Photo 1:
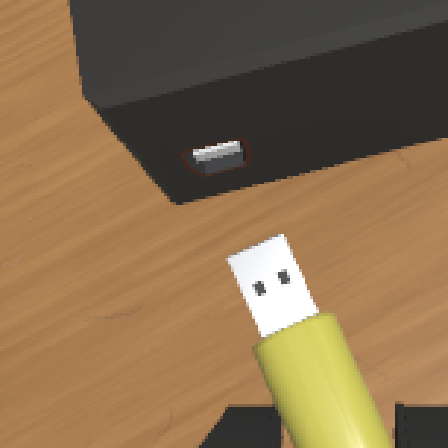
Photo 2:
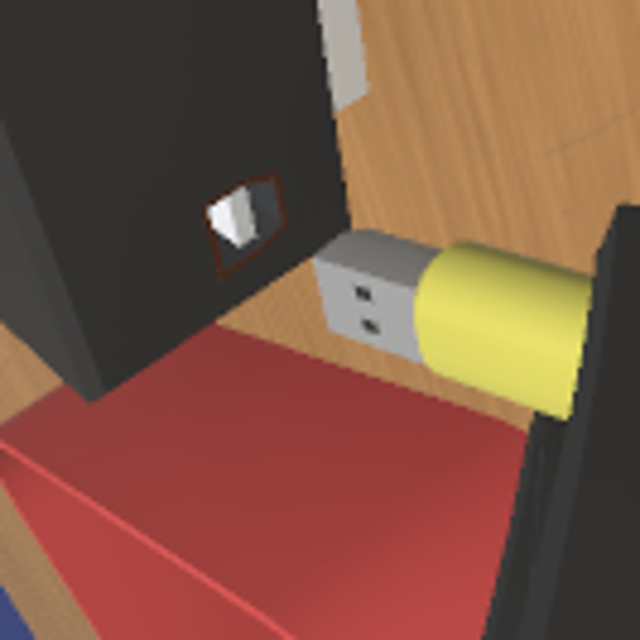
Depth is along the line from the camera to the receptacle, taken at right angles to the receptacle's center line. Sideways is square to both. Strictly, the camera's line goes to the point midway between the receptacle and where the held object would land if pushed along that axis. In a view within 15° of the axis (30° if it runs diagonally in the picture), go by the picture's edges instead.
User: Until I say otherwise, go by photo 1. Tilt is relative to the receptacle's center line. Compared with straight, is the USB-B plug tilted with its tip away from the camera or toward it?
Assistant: It's tilted with its tip toward the camera.

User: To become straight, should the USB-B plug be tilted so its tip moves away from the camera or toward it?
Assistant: It should be tilted so its tip moves away from the camera.

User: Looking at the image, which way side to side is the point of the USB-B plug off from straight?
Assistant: Left

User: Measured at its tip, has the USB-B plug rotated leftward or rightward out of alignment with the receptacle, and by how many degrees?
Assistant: Leftward, 12°

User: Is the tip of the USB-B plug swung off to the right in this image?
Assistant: No.

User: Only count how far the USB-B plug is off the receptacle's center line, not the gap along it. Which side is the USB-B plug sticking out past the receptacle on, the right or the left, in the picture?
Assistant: right

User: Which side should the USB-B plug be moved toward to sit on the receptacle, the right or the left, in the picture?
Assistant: left
